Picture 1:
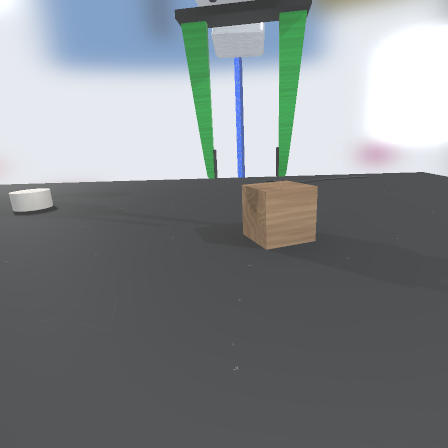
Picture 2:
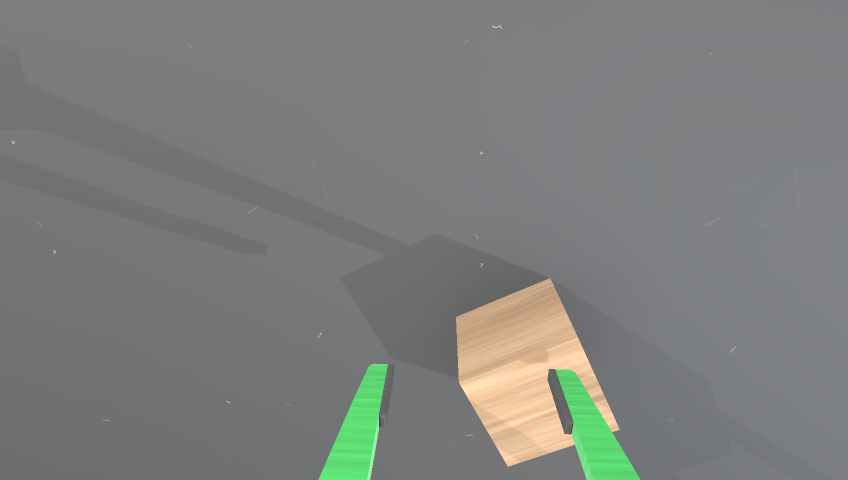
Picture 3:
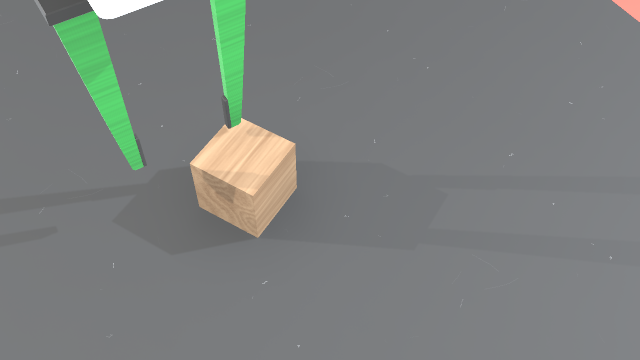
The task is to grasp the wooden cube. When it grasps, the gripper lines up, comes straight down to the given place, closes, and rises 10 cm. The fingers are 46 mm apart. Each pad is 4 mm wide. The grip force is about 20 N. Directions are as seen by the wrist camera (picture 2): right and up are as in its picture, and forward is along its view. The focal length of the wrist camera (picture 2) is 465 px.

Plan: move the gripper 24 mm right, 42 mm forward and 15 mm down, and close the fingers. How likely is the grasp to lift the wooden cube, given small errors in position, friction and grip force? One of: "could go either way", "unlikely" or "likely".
unlikely
